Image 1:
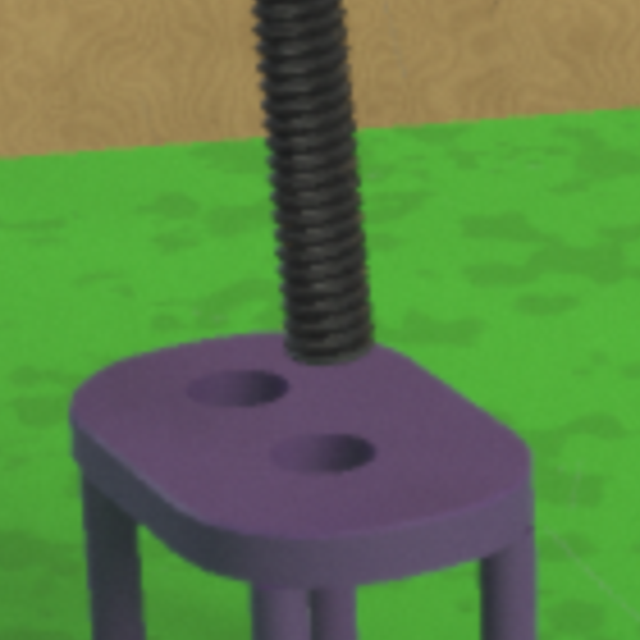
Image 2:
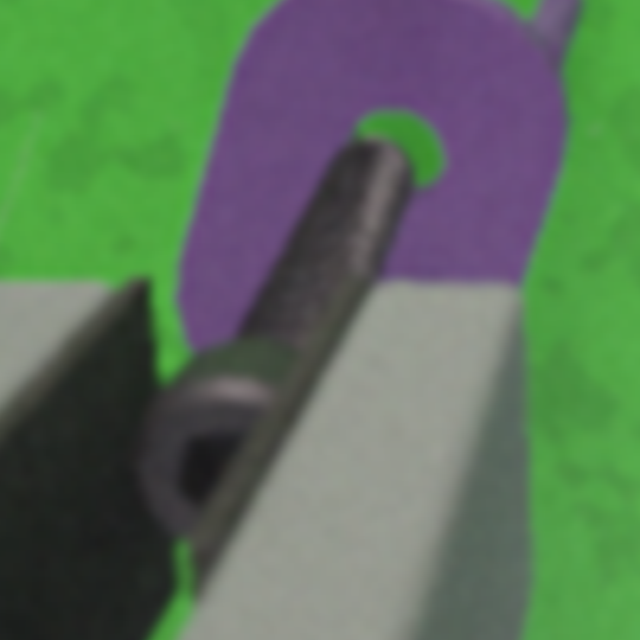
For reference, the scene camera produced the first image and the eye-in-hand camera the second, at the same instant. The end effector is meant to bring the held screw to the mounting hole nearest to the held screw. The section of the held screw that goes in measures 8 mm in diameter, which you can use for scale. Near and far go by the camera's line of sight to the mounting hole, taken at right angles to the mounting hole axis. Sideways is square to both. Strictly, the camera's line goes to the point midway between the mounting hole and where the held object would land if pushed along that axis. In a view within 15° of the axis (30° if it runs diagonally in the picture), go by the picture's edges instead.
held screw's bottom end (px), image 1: (330, 350)
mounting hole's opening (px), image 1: (322, 453)
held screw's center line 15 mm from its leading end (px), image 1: (314, 179)
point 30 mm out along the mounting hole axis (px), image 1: (306, 113)
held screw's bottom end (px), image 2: (373, 174)
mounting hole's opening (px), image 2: (394, 157)
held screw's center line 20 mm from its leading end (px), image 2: (332, 260)
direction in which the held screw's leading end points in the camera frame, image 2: [-0.04, -0.34, 0.94]
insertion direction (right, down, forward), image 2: [-0.01, -0.31, 0.95]
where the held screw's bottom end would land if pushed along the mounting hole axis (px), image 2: (392, 143)
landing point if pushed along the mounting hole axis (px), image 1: (335, 456)
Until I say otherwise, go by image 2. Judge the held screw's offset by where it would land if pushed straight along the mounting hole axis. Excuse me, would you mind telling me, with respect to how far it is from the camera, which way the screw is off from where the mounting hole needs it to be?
Too near the camera
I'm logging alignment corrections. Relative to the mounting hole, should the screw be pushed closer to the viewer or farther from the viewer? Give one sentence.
It should be pushed farther from the viewer.
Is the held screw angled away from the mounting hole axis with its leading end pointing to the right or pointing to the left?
left
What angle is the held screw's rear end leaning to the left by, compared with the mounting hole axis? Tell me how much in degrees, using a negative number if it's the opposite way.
-2
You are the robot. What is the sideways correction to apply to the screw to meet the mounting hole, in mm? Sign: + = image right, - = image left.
+1 mm
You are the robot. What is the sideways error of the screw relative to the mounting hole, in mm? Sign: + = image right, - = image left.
-1 mm
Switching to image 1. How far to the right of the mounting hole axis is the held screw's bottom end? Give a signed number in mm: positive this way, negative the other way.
1
